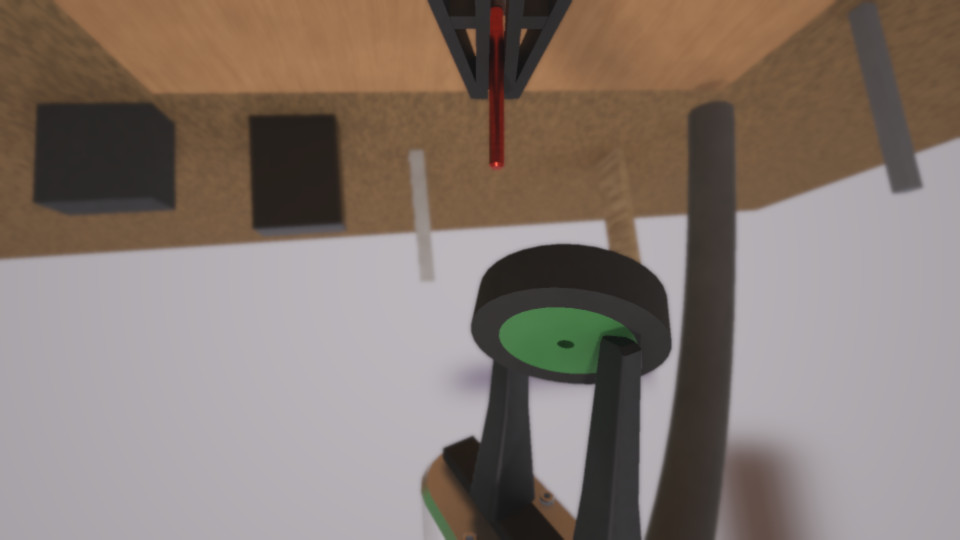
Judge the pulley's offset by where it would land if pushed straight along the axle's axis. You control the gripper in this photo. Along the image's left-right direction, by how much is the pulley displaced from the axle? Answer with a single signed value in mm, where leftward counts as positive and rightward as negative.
-15 mm
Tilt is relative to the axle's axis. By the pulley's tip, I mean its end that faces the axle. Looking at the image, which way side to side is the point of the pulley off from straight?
Right
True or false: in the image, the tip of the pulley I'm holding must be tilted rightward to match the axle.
False
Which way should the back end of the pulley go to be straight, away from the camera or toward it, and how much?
Away from the camera, 31 degrees.
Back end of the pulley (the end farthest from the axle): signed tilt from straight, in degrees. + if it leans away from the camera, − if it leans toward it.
-31°
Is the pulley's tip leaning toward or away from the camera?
It's leaning away from the camera.
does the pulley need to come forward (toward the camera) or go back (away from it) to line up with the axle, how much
forward, 20 mm
